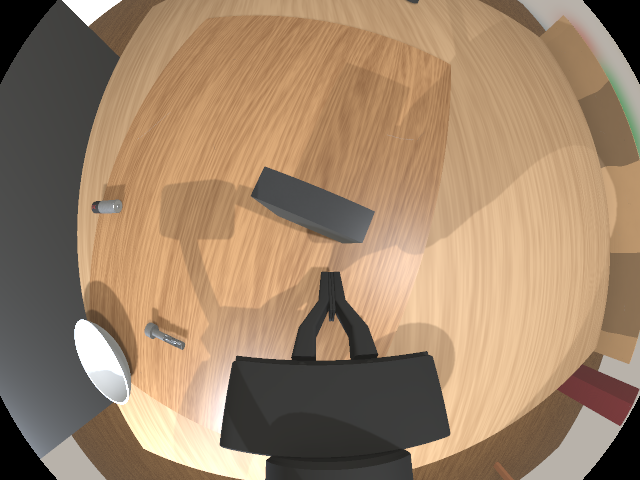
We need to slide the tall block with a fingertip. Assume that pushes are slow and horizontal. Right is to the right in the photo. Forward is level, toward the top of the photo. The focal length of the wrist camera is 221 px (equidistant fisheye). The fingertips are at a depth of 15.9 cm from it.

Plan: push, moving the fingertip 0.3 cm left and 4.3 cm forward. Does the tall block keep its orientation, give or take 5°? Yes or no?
No

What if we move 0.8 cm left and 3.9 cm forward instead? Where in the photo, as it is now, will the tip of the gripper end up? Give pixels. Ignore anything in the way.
[319, 225]

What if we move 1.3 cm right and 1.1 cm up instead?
[349, 280]

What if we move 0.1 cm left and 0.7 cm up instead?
[329, 280]
